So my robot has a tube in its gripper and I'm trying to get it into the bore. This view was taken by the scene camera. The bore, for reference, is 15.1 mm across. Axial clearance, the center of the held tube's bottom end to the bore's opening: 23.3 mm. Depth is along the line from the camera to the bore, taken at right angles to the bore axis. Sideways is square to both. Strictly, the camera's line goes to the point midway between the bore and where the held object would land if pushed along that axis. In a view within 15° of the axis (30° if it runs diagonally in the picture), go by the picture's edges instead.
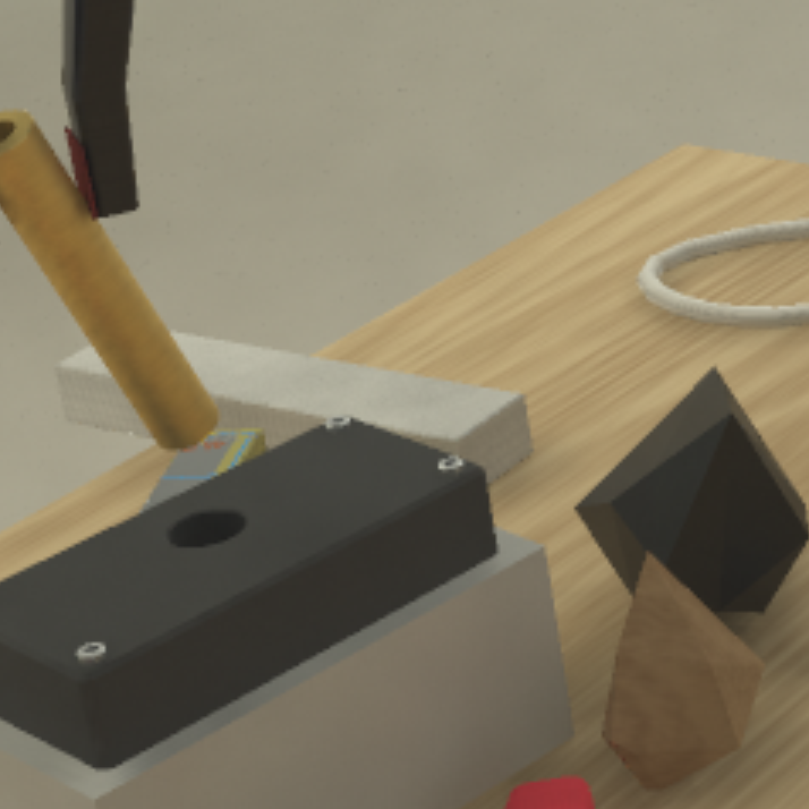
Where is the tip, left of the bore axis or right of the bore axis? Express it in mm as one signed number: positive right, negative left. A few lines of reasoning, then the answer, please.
Tip at [187, 425], bore at [206, 527]
Gap along the axis ≈ 23.3 mm
Pushed straight in, it lands at [208, 530]
Its miss has a component of 1.1 px right
Scale that way ≈ 5.35 px/mm
Offset = 1.1 / 5.35 = 0.2 mm
=> +0.2
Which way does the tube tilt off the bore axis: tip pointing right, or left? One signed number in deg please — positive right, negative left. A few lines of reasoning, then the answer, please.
Tip at [187, 425]
50 mm back along its center line: [72, 248]
If it were straight, that would be at [140, 191]
The difference has a component of 77.5 px left
At about 5.69 px/mm, that's 77.5 / 5.69 = 13.6 mm
Its back end leans asin(13.6 / 50) = 16° that way, so its tip points right
=> +16
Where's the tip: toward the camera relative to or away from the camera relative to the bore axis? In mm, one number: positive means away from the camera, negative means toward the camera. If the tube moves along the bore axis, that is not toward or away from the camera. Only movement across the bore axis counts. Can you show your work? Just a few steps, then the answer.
Tip at [187, 425], bore at [206, 527]
Gap along the axis ≈ 23.3 mm
Pushed straight in, it lands at [208, 530]
Its miss has a component of 3.2 px toward the camera
Scale that way ≈ 2.23 px/mm
Offset = 3.2 / 2.23 = 1.4 mm
=> -1.4
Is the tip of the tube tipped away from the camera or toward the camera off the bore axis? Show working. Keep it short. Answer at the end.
If it were straight, the tube would be seen about 66° from end-on
It's seen about 51° from end-on
Its back end leans 66 - 51 = 15° toward the camera, so its tip points away from the camera
=> Away
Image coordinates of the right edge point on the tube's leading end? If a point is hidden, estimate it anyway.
[219, 411]
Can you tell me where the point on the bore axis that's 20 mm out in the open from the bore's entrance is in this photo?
[188, 438]
